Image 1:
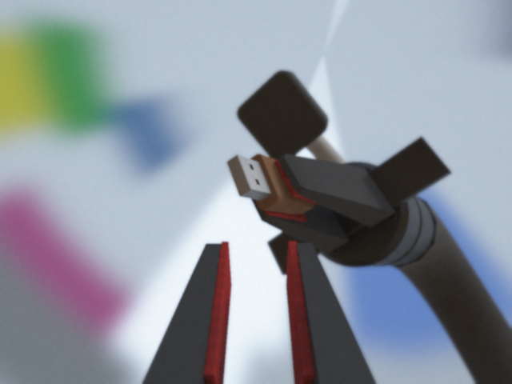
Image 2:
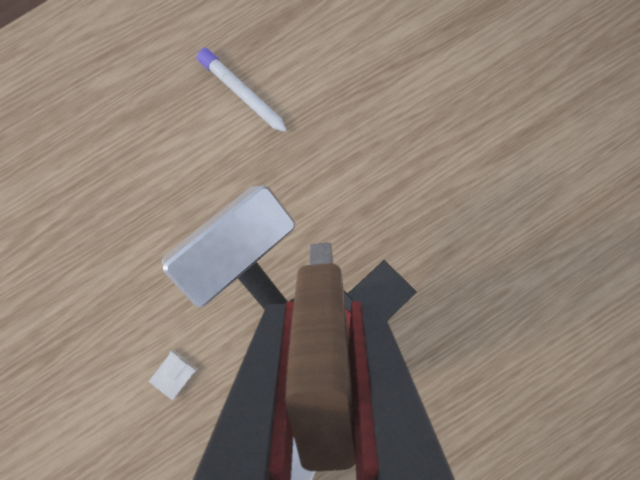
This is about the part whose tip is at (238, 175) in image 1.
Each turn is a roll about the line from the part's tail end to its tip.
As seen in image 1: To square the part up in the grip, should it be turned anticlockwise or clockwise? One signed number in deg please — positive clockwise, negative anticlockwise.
-7
